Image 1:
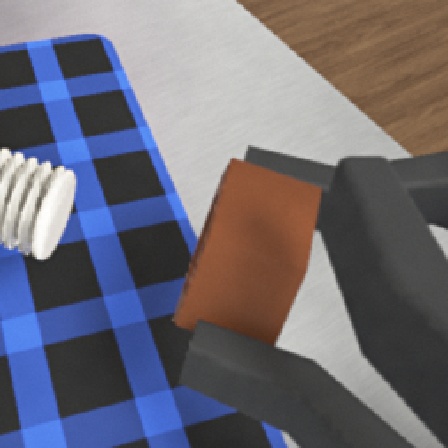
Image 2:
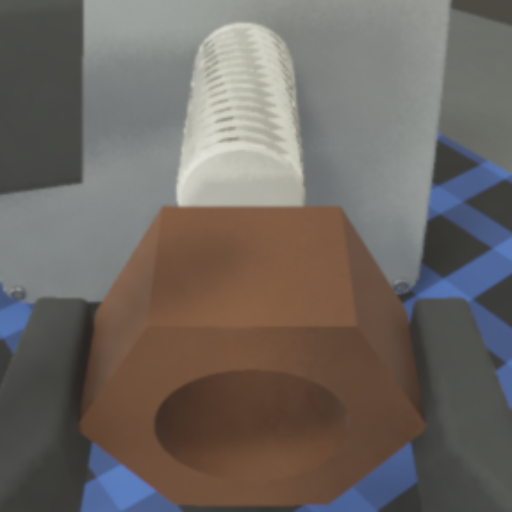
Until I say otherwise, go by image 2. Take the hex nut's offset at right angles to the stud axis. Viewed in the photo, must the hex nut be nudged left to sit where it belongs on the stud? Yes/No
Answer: Yes
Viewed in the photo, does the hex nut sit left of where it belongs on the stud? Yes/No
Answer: No
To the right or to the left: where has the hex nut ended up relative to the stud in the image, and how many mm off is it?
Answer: To the right, 1.8 mm
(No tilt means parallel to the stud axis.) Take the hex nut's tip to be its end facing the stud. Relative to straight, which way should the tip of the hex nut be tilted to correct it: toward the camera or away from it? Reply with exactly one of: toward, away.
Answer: away
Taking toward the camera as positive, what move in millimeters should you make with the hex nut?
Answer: -5.8 mm
